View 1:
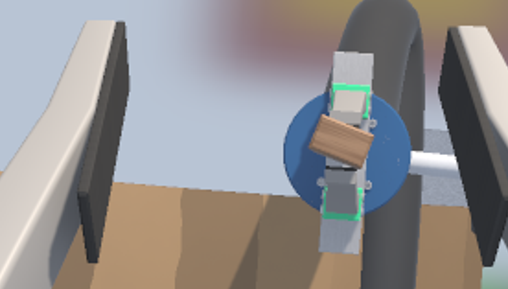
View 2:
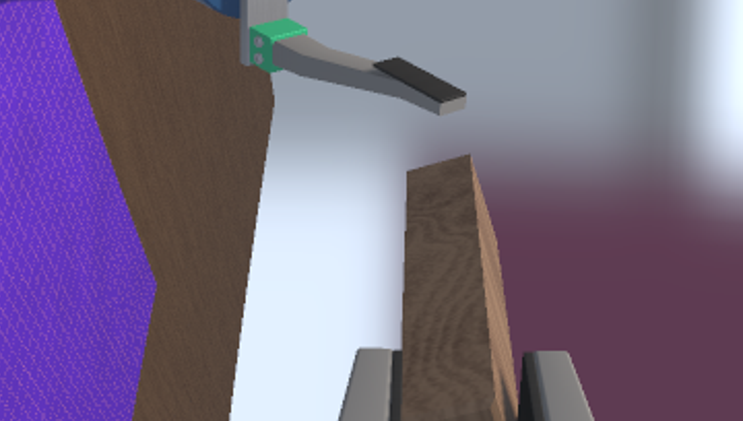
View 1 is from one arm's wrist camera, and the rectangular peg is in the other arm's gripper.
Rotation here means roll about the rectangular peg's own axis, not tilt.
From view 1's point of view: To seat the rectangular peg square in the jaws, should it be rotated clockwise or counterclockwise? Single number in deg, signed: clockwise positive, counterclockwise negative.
-17.7
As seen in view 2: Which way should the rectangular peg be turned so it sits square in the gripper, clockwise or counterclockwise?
clockwise
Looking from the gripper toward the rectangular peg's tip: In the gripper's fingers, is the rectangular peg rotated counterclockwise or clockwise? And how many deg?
counterclockwise, 17.7°
